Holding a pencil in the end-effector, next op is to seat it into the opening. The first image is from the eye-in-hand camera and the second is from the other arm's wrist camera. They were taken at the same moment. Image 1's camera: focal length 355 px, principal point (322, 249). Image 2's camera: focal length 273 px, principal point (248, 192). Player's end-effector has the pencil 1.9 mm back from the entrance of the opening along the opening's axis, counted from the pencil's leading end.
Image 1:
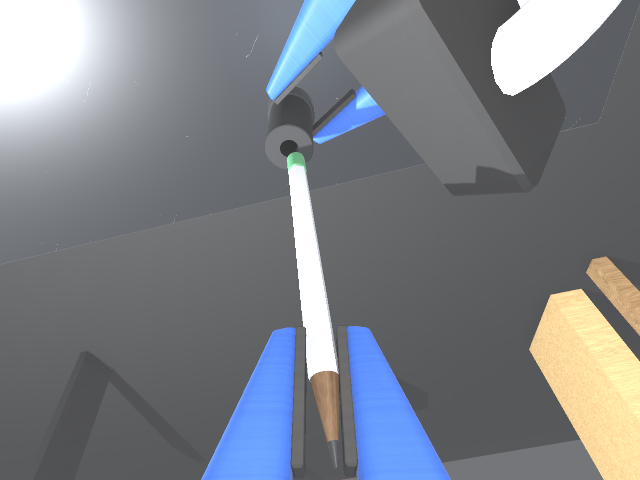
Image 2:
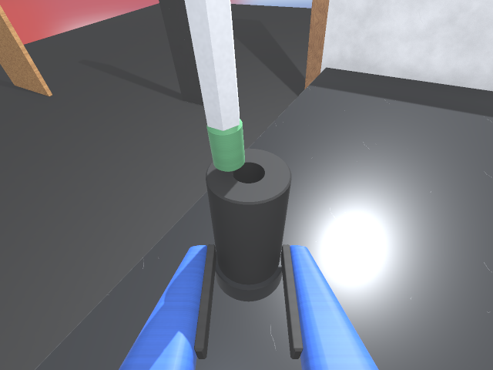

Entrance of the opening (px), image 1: (289, 148)
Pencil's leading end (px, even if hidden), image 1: (295, 159)
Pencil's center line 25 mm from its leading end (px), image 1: (299, 191)
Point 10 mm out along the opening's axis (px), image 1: (288, 160)
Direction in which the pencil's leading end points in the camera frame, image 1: [-0.12, -0.66, 0.74]
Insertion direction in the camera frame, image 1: [-0.05, -0.67, 0.74]
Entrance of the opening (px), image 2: (248, 172)
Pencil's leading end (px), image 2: (229, 163)
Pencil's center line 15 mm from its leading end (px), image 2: (222, 105)
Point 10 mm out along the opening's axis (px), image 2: (248, 135)
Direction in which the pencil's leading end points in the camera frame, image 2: [0.05, 0.68, 0.73]
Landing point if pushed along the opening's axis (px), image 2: (230, 170)
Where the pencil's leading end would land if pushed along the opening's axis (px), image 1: (295, 156)

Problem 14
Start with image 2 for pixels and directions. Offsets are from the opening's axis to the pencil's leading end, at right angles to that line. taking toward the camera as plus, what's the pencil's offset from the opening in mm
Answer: -0.9 mm

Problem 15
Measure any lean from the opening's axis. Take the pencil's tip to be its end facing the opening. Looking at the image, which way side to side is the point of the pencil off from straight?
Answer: Right

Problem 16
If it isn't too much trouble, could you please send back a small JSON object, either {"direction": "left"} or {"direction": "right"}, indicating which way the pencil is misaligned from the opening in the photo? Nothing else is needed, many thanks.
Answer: {"direction": "left"}

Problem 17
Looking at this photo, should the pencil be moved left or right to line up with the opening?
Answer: It should be moved right.

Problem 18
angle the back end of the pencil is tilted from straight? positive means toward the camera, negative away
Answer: +3.0°
